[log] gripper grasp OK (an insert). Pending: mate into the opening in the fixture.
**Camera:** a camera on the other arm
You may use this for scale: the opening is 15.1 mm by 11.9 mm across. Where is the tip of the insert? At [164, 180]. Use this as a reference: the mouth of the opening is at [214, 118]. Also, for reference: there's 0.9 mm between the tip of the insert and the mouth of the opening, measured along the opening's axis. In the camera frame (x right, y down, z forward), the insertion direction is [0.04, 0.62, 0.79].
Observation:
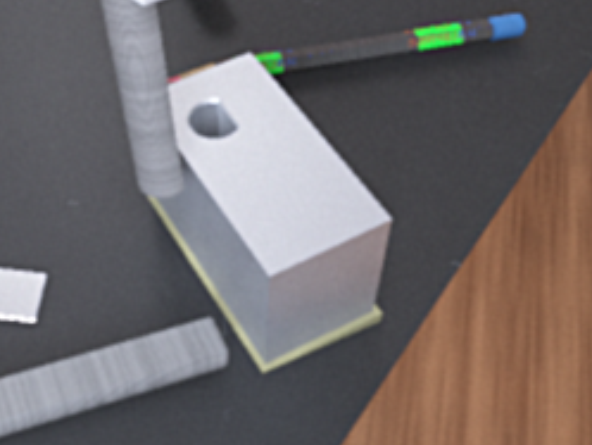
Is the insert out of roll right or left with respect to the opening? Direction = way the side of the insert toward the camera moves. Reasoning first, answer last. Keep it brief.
Across its tip, its midline runs from [146, 185] to [182, 176]
Matched to the opening, that would run from [148, 188] to [181, 173]
So it's rolled about 13° left
Answer: Left
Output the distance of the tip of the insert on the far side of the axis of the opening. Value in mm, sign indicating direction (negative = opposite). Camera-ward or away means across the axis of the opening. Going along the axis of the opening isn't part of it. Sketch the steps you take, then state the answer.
Tip at [164, 180], opening at [214, 118]
Gap along the axis ≈ 0.9 mm
Pushed straight in, it lands at [165, 183]
Its miss has a component of 61.2 px towards the camera
Scale that way ≈ 2.61 px/mm
Offset = 61.2 / 2.61 = 23.4 mm
Answer: -23.4
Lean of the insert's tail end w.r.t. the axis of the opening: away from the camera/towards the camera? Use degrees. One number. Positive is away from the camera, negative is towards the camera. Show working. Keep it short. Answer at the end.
If it were straight, the insert would be seen about 41° from end-on
It's seen about 46° from end-on
Its tail end leans 46 - 41 = 5° away from the camera, so its tip points towards the camera
Answer: 5
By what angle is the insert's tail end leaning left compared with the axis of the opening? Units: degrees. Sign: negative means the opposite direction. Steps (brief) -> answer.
Tip at [164, 180]
50 mm back along its center line: [138, 30]
If it were straight, that would be at [152, 42]
The difference has a component of 13.4 px left
At about 4.22 px/mm, that's 13.4 / 4.22 = 3.2 mm
Its tail end leans asin(3.2 / 50) = 4° that way, so its tip points right
Answer: 4
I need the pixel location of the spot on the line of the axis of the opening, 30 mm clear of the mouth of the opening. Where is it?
[212, 40]
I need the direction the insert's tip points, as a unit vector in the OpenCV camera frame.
[0.11, 0.69, 0.72]
